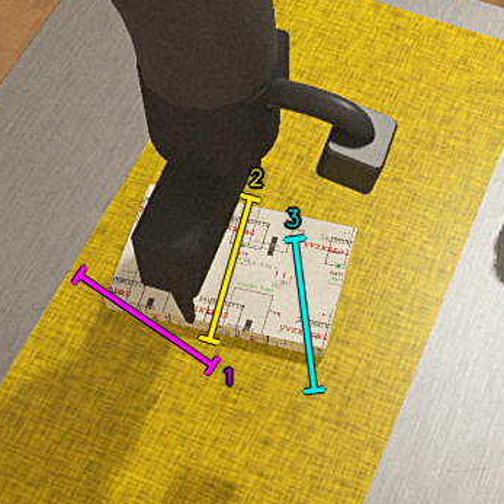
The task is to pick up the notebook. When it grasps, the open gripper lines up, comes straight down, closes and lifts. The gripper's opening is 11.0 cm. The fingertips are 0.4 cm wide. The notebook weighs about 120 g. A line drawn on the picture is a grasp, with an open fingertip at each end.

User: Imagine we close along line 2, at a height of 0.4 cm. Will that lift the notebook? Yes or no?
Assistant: Yes
